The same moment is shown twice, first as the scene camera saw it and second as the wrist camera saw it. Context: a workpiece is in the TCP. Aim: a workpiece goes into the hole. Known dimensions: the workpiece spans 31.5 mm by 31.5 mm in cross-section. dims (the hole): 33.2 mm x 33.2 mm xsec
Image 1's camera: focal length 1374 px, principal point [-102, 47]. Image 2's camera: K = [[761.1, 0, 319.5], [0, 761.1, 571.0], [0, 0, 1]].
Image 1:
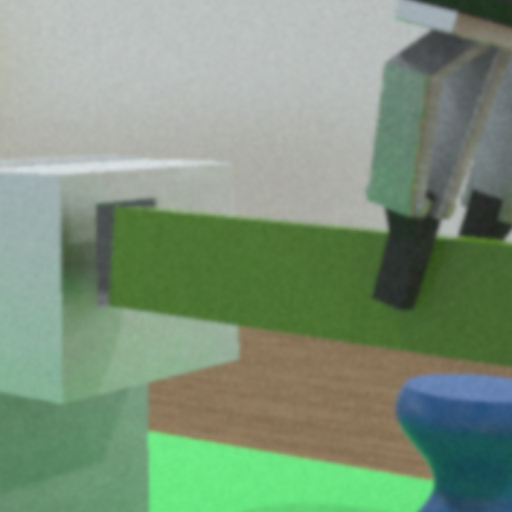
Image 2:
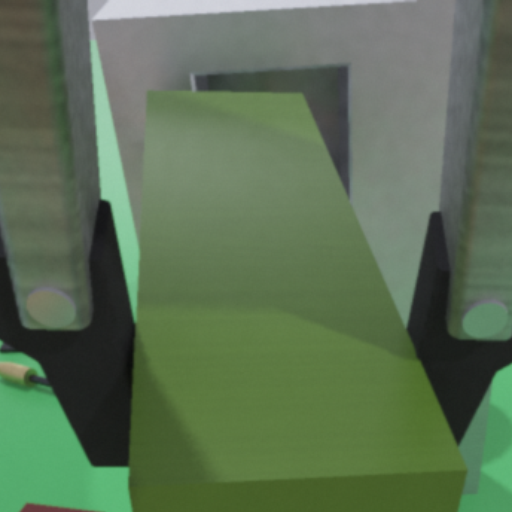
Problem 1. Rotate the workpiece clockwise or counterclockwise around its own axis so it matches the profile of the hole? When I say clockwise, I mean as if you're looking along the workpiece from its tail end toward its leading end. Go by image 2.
counterclockwise

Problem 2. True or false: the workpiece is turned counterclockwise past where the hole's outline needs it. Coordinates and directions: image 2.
False

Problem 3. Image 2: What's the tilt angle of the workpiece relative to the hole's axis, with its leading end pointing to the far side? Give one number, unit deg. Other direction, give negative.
-1

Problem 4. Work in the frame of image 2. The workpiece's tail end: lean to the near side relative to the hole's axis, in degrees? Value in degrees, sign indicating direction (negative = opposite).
-1

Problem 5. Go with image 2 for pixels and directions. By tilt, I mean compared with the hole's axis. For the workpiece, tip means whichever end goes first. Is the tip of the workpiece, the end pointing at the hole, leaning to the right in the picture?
No

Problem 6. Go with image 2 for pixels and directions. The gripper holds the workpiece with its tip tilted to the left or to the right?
The tip is tilted to the left.

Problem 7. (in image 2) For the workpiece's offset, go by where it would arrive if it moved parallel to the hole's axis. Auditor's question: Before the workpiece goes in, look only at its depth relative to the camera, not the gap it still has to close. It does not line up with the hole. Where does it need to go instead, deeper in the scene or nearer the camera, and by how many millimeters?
Nearer the camera, 1 mm

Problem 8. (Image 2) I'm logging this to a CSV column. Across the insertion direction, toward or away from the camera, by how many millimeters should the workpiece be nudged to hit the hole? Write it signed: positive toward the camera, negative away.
1
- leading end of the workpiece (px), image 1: [136, 255]
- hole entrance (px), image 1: [127, 251]
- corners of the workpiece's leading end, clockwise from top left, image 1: [114, 206], [164, 208], [158, 303], [108, 306]
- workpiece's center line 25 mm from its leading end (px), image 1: [206, 264]
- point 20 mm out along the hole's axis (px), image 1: [177, 255]
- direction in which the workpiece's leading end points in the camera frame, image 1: [-0.76, -0.01, 0.65]
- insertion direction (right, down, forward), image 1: [-0.70, 0.03, 0.71]
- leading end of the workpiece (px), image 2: [228, 174]
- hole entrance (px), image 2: [277, 156]
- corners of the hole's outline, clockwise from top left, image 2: [193, 76], [348, 66], [350, 226], [215, 234]
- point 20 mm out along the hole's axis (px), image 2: [278, 185]
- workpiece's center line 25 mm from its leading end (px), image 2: [236, 220]
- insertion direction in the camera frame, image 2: [-0.05, -0.70, 0.71]
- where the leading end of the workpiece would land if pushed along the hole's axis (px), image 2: [230, 158]
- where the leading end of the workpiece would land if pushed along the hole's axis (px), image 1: [108, 253]
